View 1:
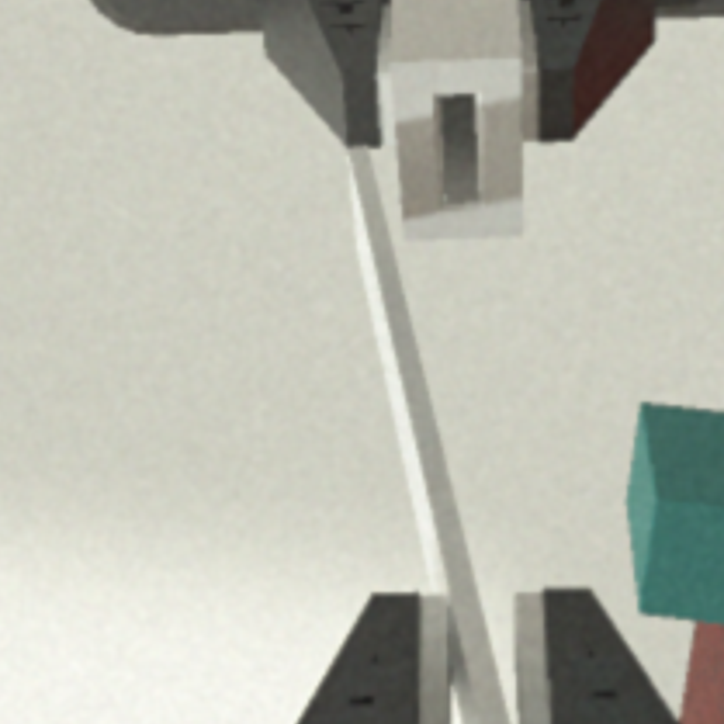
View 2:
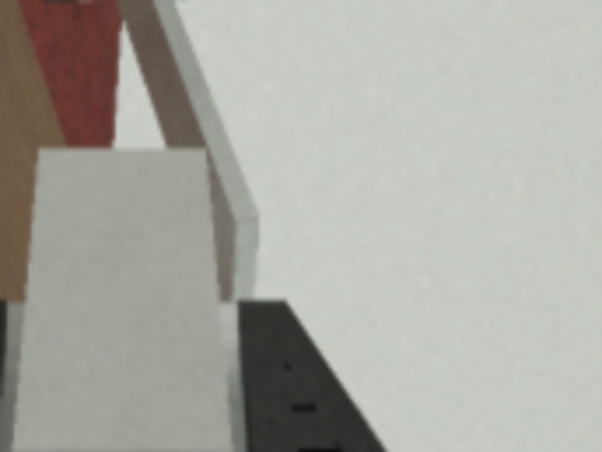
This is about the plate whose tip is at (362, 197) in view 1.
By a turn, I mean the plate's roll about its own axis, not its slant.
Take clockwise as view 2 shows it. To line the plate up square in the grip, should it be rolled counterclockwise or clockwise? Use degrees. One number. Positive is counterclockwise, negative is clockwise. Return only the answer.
0

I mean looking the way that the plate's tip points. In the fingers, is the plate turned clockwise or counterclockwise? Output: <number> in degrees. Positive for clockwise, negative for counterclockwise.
0

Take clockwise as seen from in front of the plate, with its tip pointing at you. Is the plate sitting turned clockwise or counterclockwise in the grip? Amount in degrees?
0°
